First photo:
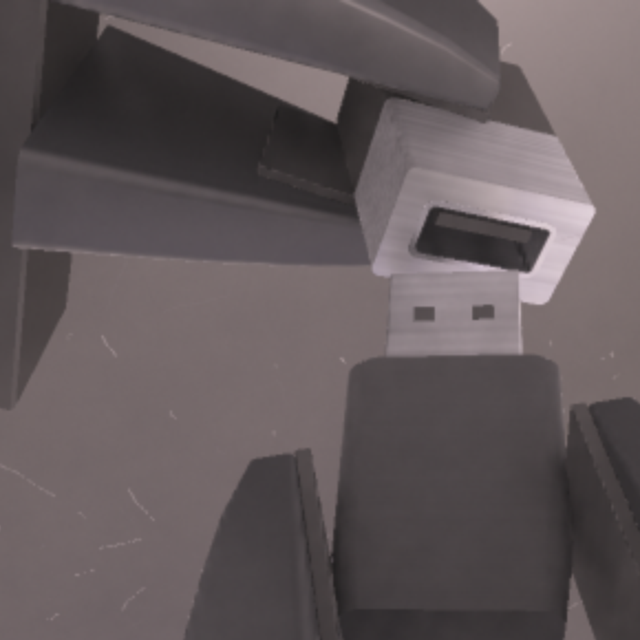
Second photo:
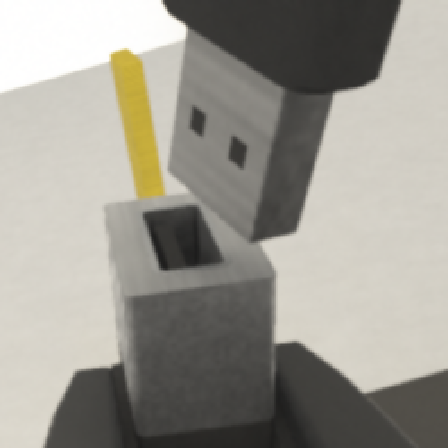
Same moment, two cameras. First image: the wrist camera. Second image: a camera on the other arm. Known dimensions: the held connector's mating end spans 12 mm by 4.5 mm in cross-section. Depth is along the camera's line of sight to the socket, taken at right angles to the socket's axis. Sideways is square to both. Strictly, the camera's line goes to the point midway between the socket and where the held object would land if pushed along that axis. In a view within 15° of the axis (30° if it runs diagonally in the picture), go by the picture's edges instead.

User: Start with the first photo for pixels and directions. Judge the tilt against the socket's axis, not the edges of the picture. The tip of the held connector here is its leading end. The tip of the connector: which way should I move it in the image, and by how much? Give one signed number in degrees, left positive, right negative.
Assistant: 13°
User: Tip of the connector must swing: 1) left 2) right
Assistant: 1
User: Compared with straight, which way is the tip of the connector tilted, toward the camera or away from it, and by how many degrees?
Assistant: Toward the camera, 2°
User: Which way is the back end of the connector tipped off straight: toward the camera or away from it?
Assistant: The back end is tipped away from the camera.
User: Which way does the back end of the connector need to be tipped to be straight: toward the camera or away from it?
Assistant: The back end needs to be tipped toward the camera.
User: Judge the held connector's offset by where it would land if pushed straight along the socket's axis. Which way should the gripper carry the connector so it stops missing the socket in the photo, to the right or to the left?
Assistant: It should carry it to the right.
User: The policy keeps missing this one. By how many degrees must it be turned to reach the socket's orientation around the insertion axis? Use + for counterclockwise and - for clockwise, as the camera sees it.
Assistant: -23°
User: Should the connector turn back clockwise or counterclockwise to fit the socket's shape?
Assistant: clockwise
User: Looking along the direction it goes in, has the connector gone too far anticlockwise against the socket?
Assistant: Yes
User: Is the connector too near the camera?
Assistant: No
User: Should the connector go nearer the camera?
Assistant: Yes
